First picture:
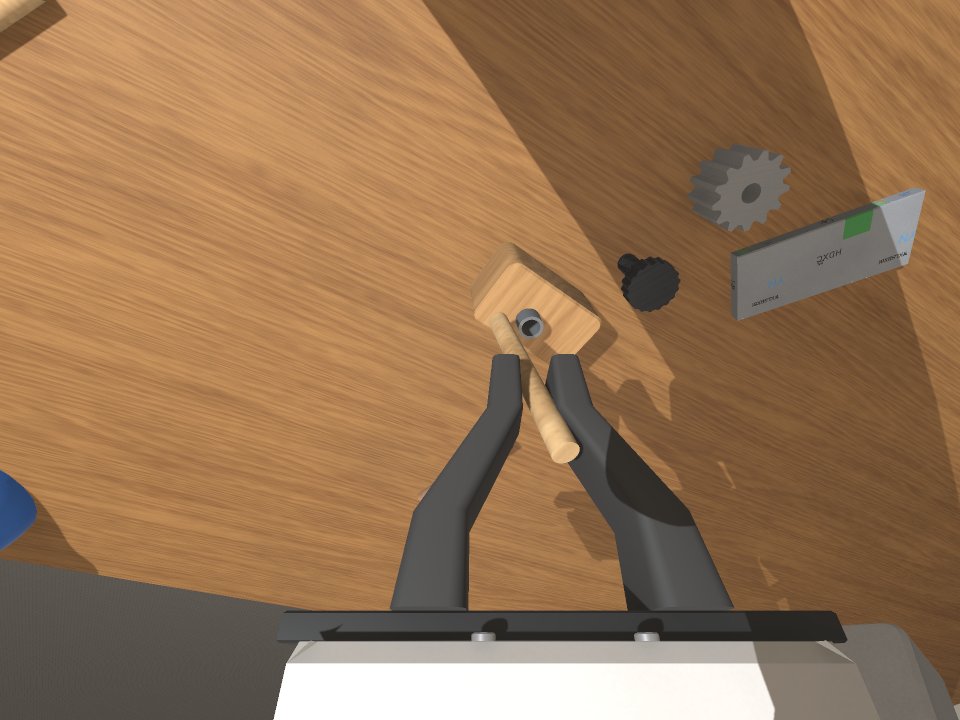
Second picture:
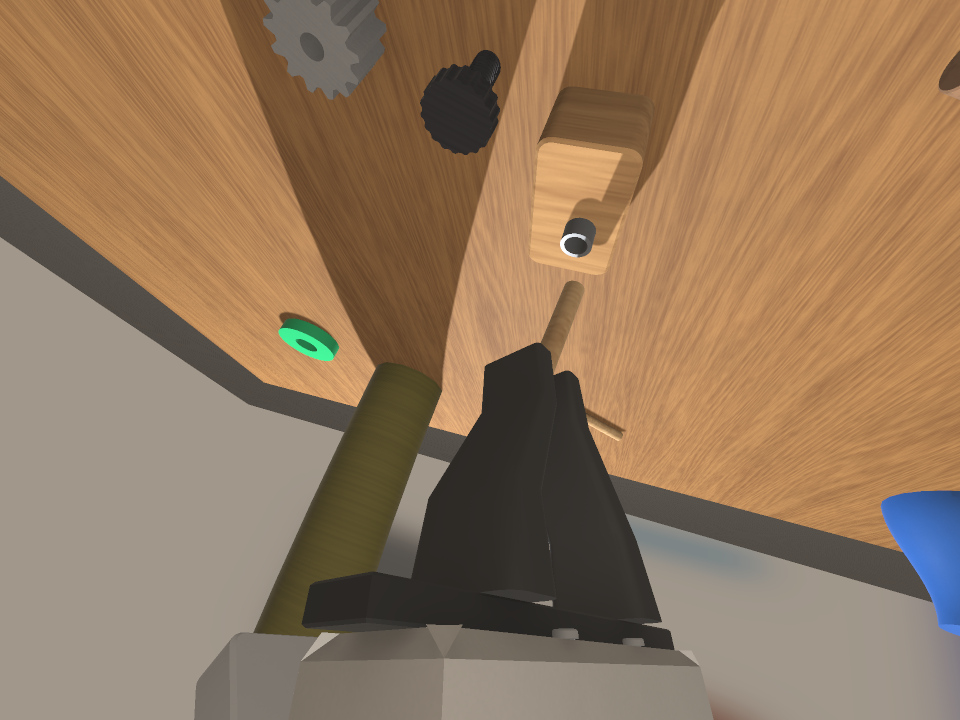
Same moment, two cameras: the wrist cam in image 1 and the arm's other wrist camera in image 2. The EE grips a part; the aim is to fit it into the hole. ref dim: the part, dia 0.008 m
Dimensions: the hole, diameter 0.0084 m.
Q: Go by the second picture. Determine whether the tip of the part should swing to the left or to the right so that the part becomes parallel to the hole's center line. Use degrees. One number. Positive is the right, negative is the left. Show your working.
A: Tip at (574, 288)
20 mm back along its center line: (559, 325)
If it were straight, that would be at (562, 329)
The difference has a component of 4.2 px to the left
At about 2.77 px/mm, that's 4.2 / 2.77 = 1.5 mm
Its tail end leans asin(1.5 / 20) = 4° that way, so its tip points to the right
Answer: -4
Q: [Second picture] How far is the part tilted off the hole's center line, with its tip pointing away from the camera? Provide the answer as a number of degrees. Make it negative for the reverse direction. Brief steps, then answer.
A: If it were straight, the part would be seen about 50° from end-on
It's seen about 45° from end-on
Its tail end leans 50 - 45 = 5° nearer to the camera, so its tip points further from the camera
Answer: 5
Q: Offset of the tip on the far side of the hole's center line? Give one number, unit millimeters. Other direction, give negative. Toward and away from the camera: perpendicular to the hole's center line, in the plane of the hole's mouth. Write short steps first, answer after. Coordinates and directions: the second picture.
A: The second picture: tip at (574, 288), hole at (575, 245)
The first picture: tip at (498, 320), hole at (530, 328)
Let g be the gap along the axis, d the offset away from the second picture's camera, and s the offset to the right in the second picture
s ≈ 3.9 mm
In the second picture it looks 15.5 mm out along the axis: 0.71 g + 0.71 d - 0.01 s = 15.5
In the first picture it looks -7.9 mm out along the axis: 0.52 g - 0.74 d + 0.43 s = -7.9
Solving: g = 5.3 mm, d = 16.6 mm
Answer: 16.6
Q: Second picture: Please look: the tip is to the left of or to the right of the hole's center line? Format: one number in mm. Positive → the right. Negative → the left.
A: 3.9
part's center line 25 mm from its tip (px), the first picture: (513, 351)
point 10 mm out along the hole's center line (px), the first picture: (535, 339)
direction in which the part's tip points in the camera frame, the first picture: [-0.20, -0.54, 0.82]
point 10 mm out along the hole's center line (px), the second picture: (569, 266)
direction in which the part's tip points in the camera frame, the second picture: [0.38, -0.77, 0.52]
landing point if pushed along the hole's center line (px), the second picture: (577, 278)
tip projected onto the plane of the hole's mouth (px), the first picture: (496, 314)
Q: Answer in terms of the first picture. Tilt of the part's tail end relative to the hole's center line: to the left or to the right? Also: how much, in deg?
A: 7° right
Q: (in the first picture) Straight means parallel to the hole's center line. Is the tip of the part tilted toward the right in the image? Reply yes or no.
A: no
